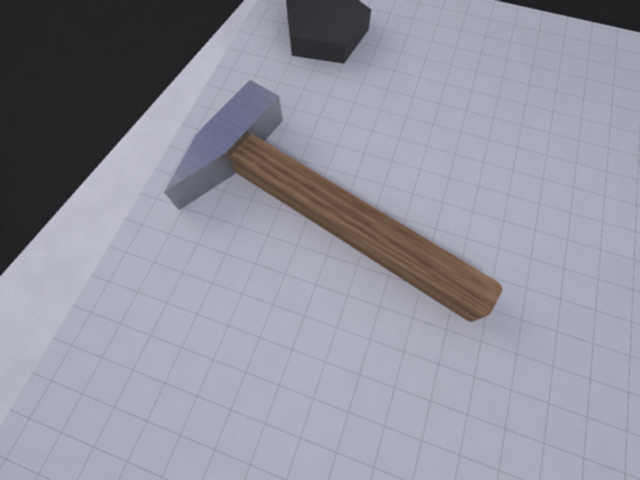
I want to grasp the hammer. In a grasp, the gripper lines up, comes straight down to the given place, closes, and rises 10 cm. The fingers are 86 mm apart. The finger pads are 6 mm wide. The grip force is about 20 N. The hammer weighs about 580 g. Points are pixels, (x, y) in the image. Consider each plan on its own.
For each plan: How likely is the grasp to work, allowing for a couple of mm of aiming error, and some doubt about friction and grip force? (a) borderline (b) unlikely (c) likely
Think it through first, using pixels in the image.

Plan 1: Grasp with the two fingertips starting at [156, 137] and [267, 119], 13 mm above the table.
Way in: a finger hits the hammer at [265, 108].
Answer: b

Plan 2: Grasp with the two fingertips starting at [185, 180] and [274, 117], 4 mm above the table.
Way in: a finger hits the hammer at [272, 99].
Answer: b
